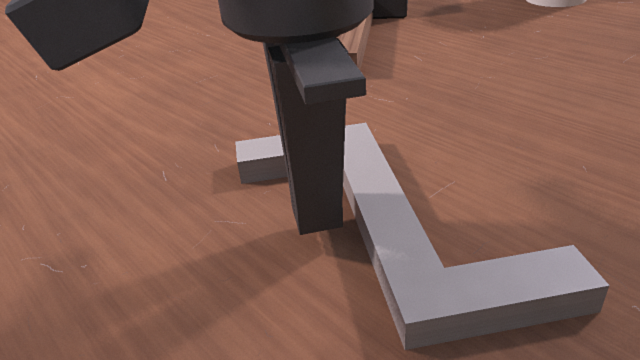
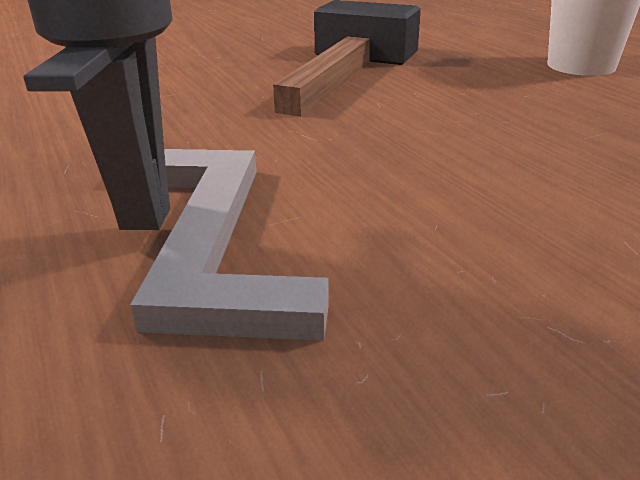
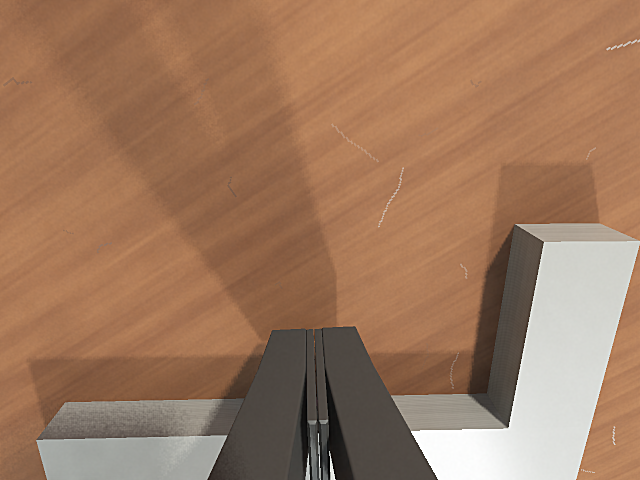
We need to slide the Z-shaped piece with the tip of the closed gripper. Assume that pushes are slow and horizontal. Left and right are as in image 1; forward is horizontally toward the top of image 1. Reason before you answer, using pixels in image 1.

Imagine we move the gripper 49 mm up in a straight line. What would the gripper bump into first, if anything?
Path of the gripper's tip: [316, 216] to [308, 124]
Height above the table: 10 mm to 59 mm
Nothing is in the way.
Answer: Nothing
